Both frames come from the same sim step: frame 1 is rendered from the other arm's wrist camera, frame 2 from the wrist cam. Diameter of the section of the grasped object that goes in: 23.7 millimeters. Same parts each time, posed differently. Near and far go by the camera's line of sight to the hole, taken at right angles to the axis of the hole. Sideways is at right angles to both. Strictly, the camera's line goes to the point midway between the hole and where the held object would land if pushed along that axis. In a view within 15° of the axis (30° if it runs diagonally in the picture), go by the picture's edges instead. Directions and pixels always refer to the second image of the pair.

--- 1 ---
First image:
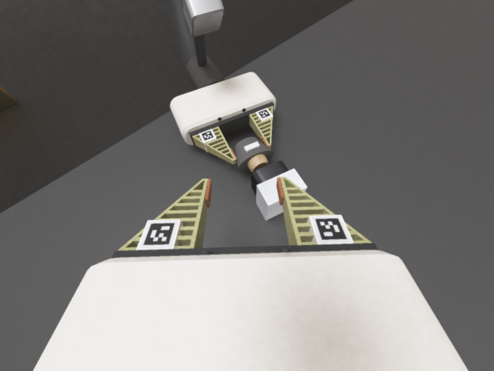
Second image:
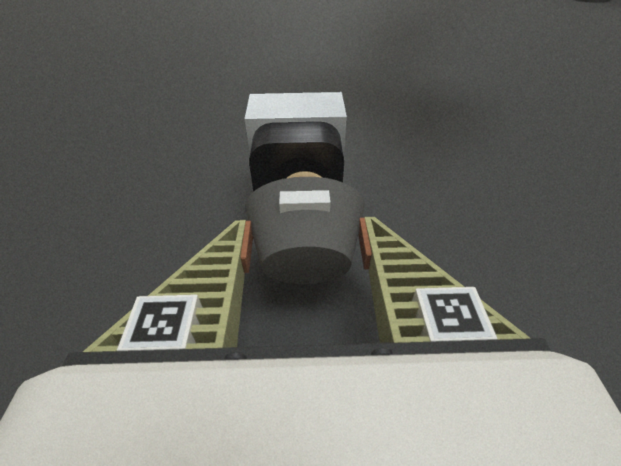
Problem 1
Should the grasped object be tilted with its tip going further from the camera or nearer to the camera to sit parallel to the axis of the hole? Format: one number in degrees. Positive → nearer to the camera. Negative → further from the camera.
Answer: 0
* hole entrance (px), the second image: [302, 181]
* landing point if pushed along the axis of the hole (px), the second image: [304, 177]

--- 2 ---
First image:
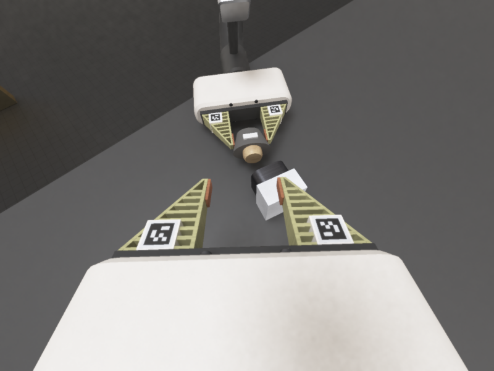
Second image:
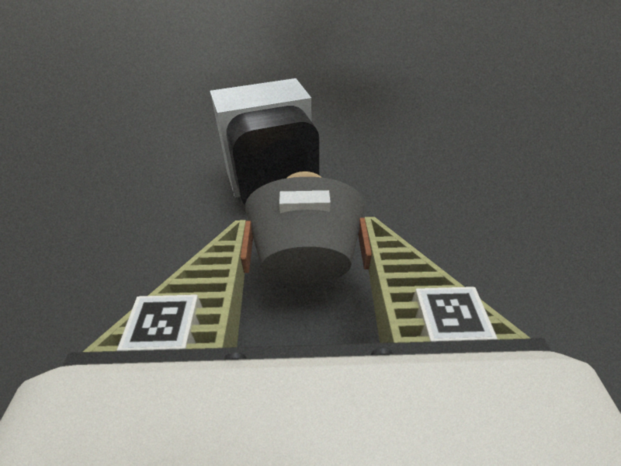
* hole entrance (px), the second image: [283, 163]
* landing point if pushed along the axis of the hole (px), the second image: [287, 159]

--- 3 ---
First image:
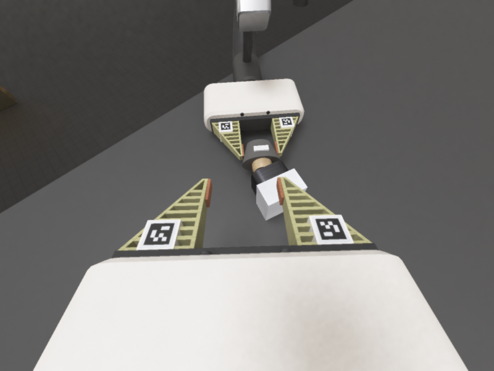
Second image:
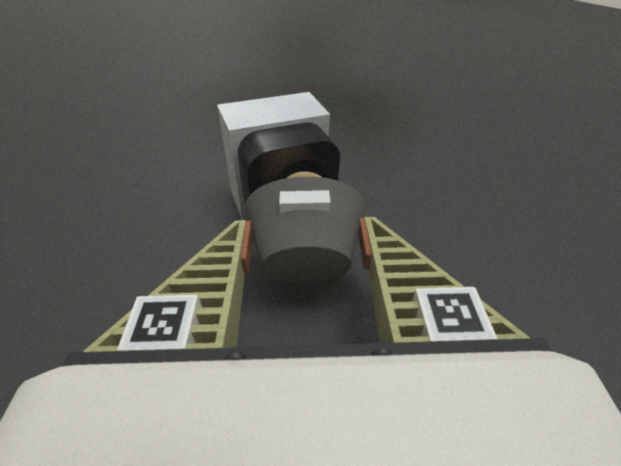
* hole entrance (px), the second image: [300, 185]
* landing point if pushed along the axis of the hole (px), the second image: [300, 184]

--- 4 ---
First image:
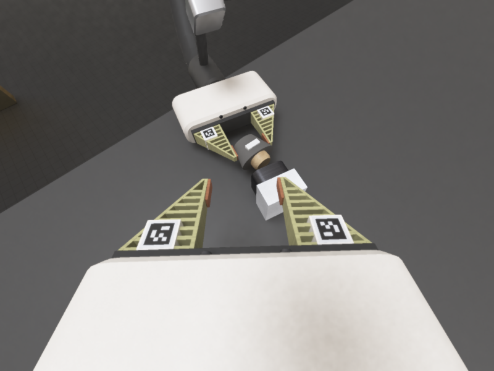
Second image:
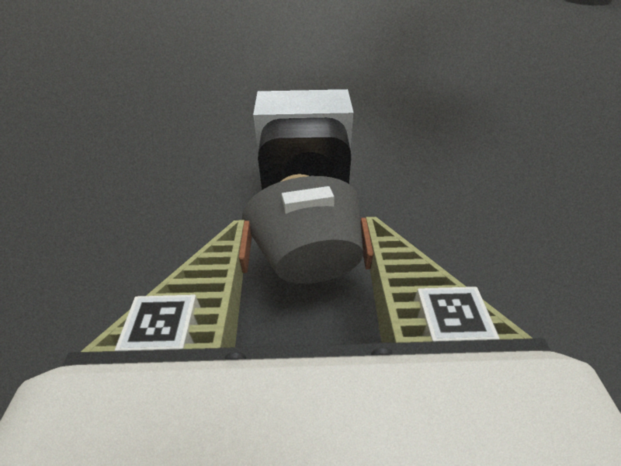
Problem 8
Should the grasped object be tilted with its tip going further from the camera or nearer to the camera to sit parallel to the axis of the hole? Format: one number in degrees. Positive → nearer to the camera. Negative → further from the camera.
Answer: 4
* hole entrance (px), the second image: [309, 176]
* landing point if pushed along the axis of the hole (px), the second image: [296, 176]

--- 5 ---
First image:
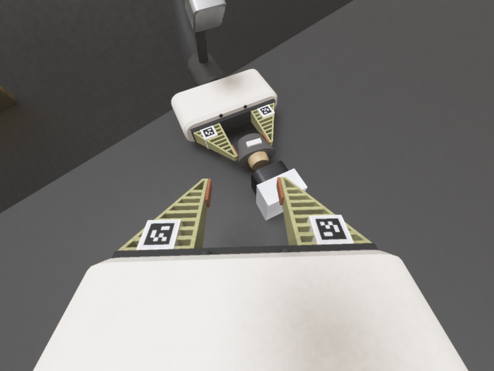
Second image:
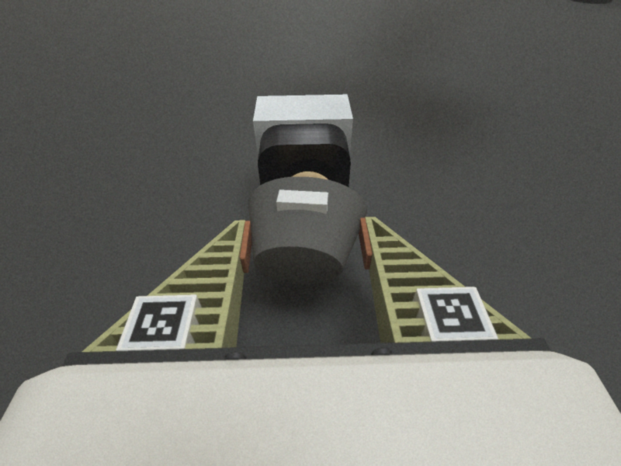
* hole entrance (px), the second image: [309, 181]
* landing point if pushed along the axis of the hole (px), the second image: [308, 174]
